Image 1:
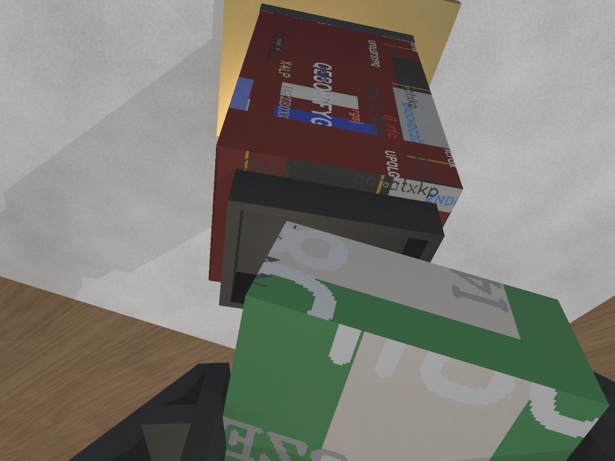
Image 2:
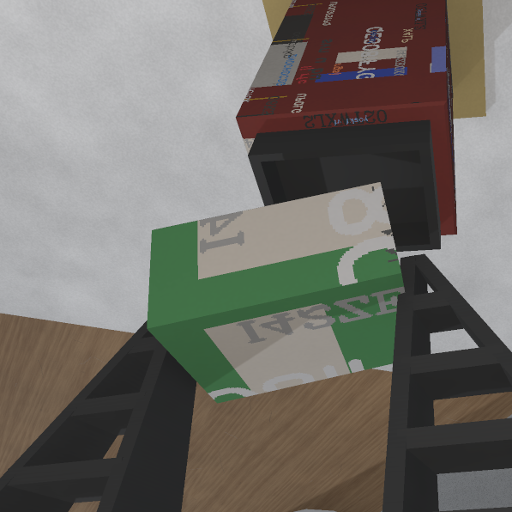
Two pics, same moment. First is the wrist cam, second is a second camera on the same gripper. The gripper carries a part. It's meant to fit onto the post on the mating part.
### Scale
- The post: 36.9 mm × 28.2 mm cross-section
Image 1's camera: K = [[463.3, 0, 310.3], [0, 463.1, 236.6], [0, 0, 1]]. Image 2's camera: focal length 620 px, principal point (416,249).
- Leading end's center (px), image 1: (387,339)
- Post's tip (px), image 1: (321,273)
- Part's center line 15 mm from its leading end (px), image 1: (382,409)
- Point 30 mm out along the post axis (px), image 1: (318,434)
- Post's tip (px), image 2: (349,205)
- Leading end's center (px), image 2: (289,255)
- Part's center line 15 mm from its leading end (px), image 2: (296,320)
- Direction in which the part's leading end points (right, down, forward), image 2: [-0.20, -0.80, 0.57]
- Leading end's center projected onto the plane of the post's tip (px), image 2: (300,213)
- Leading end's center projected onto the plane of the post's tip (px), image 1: (380,277)
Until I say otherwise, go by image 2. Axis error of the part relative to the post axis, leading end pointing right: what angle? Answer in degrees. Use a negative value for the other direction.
-16
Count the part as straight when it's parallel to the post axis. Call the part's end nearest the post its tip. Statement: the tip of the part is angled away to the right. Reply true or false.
false
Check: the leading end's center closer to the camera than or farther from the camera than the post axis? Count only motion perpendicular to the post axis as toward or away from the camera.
Farther
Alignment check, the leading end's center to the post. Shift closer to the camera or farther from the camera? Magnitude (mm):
5.3 mm closer
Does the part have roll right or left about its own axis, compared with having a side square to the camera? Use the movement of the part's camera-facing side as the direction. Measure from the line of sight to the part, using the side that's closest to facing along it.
Left
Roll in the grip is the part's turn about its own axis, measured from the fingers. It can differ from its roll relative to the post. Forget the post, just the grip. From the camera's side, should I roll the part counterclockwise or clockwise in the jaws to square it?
counterclockwise
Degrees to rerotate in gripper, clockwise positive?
-14°
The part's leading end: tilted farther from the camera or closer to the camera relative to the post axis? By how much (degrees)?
9° closer
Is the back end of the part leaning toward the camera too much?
No
